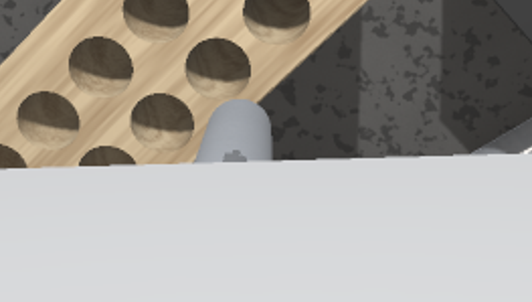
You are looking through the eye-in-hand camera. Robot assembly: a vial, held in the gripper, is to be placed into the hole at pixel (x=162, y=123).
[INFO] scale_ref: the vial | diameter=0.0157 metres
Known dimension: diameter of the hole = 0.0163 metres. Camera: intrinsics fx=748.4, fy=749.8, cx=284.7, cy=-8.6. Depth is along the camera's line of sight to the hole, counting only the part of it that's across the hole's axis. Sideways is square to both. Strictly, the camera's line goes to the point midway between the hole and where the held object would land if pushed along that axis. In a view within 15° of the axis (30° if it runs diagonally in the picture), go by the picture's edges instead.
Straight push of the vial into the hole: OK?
No. Swing the vial's back end 14 degrees away from the viewer, pivoting on its tip. Move the vial 18.5 mm to the left and 7.4 mm away from the viewer. Then guide it straight in.

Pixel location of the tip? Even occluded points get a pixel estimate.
(239, 129)

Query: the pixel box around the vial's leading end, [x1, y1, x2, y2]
[210, 101, 267, 158]

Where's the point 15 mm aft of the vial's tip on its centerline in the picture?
(237, 144)

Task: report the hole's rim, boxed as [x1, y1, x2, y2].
[130, 93, 193, 152]

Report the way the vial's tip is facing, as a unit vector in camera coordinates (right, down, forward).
[-0.03, -0.04, 1.00]

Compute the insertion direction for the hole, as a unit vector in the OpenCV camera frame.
[0.06, -0.26, 0.96]

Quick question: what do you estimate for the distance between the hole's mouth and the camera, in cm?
19.4 cm

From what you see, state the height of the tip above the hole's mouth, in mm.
3.0

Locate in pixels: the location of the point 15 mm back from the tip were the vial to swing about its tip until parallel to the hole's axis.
(231, 158)

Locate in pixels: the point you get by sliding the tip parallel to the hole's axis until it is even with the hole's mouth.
(240, 124)

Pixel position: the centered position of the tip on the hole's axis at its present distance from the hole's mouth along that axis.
(159, 128)
